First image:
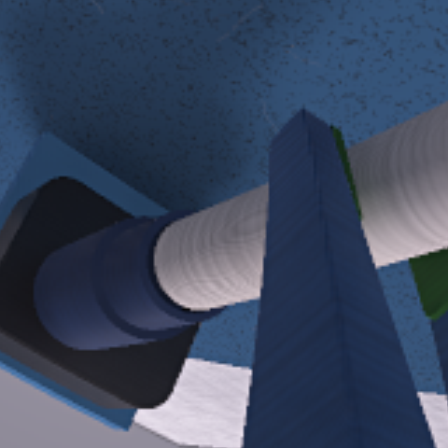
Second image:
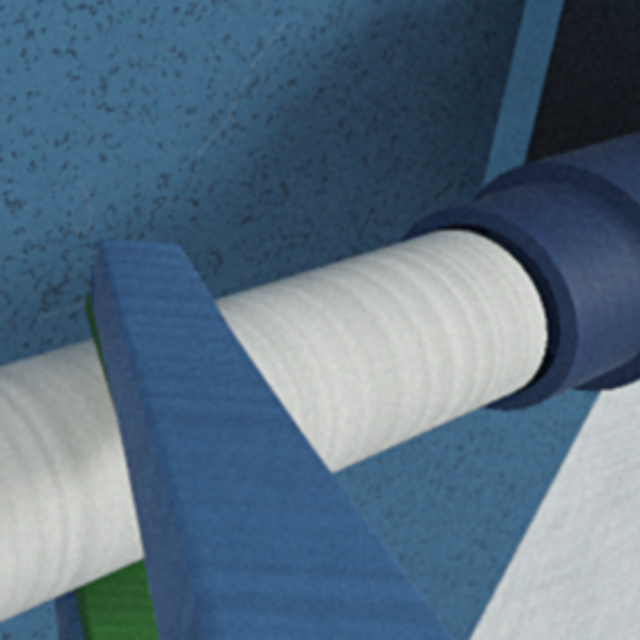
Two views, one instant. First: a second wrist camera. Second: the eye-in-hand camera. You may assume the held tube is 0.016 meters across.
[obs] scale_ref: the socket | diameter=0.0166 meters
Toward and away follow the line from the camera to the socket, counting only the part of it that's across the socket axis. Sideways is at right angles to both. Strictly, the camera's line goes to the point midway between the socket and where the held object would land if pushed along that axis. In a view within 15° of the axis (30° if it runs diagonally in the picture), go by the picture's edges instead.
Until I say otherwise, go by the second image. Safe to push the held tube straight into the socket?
Yes. It's lined up and straight, so guide it straight in.
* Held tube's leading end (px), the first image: (196, 263)
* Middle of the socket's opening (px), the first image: (190, 265)
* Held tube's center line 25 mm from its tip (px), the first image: (282, 235)
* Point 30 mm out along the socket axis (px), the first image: (294, 231)
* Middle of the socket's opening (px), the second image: (478, 308)
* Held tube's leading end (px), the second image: (466, 312)
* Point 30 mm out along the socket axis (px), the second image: (274, 385)
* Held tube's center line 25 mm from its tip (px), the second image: (297, 376)
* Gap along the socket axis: 0.2 cm
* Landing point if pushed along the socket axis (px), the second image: (478, 308)
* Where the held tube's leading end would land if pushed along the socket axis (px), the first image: (190, 265)
